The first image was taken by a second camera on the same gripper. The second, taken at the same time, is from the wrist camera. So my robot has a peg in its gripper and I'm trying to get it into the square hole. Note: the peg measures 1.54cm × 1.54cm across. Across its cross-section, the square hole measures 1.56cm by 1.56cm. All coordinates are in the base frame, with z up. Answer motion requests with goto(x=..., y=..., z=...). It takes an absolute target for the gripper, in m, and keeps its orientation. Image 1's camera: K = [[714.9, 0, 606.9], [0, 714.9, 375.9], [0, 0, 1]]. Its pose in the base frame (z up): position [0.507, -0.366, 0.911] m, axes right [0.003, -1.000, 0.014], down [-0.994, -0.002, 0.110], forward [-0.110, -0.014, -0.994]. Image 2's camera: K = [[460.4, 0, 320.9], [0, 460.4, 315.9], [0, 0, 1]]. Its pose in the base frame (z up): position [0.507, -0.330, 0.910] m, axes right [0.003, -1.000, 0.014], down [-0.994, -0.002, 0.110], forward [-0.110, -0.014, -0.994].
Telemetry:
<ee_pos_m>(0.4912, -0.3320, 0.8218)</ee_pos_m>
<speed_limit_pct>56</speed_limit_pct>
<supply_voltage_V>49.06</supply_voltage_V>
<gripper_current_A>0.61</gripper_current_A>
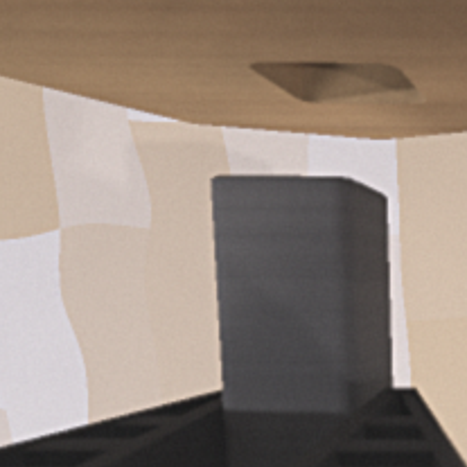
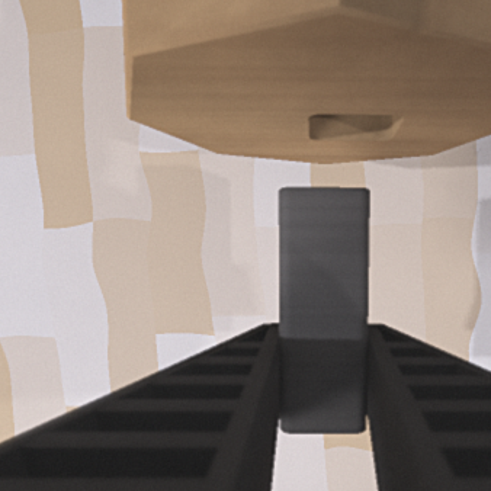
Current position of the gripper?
(0.4912, -0.3320, 0.8218)
